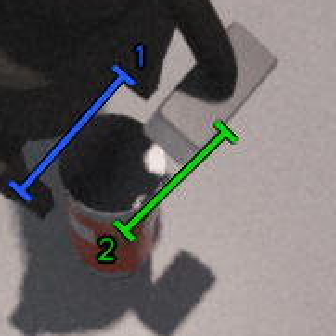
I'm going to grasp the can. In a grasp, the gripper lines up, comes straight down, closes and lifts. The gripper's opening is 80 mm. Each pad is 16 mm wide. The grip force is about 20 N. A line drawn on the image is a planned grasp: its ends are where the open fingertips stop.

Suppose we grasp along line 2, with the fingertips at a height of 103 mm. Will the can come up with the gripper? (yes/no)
no
